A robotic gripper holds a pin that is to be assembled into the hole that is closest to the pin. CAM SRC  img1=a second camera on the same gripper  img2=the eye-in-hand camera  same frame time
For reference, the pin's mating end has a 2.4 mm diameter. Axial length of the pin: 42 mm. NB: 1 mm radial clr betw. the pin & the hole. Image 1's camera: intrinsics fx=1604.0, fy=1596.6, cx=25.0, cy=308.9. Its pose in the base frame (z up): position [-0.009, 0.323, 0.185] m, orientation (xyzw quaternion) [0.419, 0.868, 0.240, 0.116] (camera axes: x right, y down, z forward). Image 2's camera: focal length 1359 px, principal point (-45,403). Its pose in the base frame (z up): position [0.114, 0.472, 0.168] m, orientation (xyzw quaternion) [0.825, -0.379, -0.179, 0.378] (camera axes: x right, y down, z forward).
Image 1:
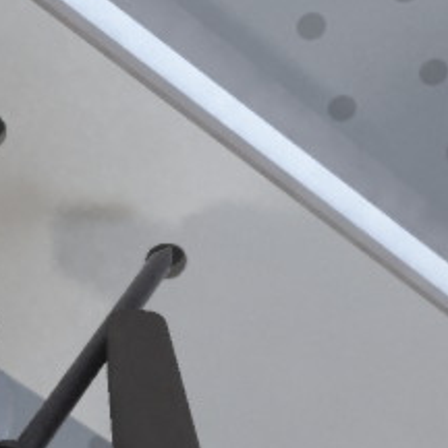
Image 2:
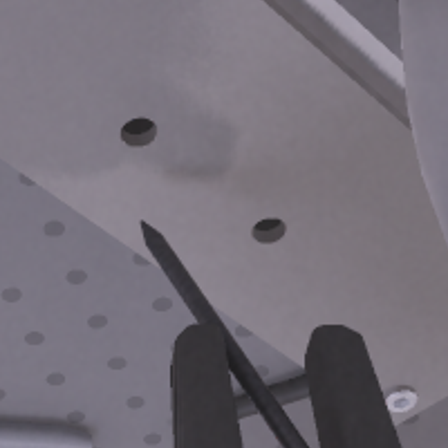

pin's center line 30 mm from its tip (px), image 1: (65,396)
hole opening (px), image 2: (139,133)
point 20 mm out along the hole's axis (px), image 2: (152,244)
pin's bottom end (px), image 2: (141,220)
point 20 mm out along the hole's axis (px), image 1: (181,362)
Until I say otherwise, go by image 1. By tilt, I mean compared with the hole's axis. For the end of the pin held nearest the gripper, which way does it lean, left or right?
left
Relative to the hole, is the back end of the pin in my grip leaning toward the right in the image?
No
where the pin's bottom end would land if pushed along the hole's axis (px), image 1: (164,208)
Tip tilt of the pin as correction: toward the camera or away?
As correction, the tip should be tilted 6° toward the camera.
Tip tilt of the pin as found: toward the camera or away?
As found, the tip is tilted 6° away from the camera.
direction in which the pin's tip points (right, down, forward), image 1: [0.37, -0.46, 0.81]
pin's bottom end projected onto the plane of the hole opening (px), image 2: (135,174)
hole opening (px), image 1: (165,261)
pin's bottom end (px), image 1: (170,247)
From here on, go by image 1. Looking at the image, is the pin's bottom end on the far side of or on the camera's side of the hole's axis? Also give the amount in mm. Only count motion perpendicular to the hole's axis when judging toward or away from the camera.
camera's side, 6.5 mm
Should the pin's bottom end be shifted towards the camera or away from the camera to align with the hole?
away
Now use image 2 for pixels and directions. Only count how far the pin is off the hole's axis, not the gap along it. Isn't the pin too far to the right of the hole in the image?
No
